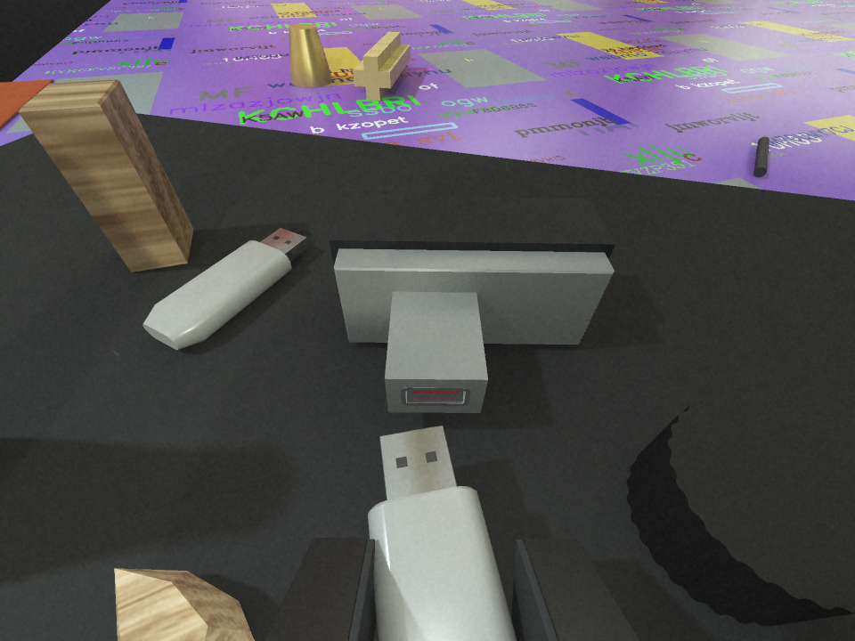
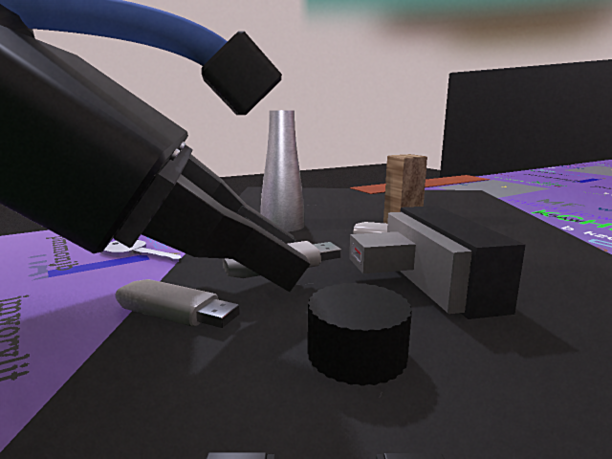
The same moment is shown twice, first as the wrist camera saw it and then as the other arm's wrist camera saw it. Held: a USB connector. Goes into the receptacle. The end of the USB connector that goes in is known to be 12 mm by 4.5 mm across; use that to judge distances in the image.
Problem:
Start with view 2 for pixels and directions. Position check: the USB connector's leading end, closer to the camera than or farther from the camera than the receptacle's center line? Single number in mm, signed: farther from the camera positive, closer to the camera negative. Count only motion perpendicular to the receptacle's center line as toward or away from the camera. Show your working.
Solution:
View 2: tip at [335, 249], receptacle at [356, 253]
View 1: tip at [411, 435], receptacle at [435, 397]
Let g be the gap along the axis, d the offset away from view 2's camera, and s the offset downward in view 2
s ≈ -2.4 mm
In view 2 it looks 9.8 mm out along the axis: 0.95 g + 0.32 d = 9.8
In view 1 it looks -4.7 mm across the axis (right is positive): -0.95 d + 0.31 s = -4.7
Solving: g = 8.9 mm, d = 4.2 mm
So: 4.2

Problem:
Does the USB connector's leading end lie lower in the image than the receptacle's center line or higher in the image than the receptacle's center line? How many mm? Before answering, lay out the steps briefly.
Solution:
Tip at [335, 249], receptacle at [356, 253]
Gap along the axis ≈ 9.0 mm
Pushed straight in, it lands at [353, 248]
Its miss has a component of 5.0 px up in the image
Scale that way ≈ 2.07 px/mm
Offset = 5.0 / 2.07 = 2.4 mm
So: Higher, 2.4 mm

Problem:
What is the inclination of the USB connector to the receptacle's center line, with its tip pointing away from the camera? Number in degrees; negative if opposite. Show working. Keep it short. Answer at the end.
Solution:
If it were straight, the USB connector would be seen about 74° from end-on
It's seen about 64° from end-on
Its back end leans 74 - 64 = 10° closer to the camera, so its tip points farther from the camera
So: 10

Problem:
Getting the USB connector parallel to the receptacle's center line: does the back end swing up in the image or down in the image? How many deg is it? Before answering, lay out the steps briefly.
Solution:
Tip at [335, 249]
50 mm back along its center line: [234, 265]
If it were straight, that would be at [231, 256]
The difference has a component of 8.9 px down in the image
At about 2.23 px/mm, that's 8.9 / 2.23 = 4.0 mm
Its back end leans asin(4.0 / 50) = 5° that way, so its tip points up in the image
So: Up, 5°

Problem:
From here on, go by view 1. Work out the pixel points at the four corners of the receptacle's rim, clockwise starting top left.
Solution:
[405, 390], [465, 391], [463, 403], [406, 402]

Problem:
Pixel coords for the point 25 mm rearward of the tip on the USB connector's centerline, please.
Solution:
[438, 593]

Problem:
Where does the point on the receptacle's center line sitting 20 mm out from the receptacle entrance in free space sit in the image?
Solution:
[437, 497]

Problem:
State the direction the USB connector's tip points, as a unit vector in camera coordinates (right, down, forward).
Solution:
[-0.19, -0.73, 0.66]

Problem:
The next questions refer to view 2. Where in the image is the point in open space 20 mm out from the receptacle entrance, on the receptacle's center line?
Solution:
[315, 255]

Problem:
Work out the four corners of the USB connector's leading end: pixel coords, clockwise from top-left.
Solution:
[330, 241], [341, 248], [341, 257], [330, 250]

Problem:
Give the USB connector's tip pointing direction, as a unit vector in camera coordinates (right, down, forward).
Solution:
[0.92, -0.11, 0.38]

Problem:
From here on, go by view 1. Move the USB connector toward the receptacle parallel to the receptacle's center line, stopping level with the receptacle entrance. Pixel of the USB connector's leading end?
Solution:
[412, 394]

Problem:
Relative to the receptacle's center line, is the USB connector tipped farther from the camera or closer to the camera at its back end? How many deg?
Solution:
Farther, 1°
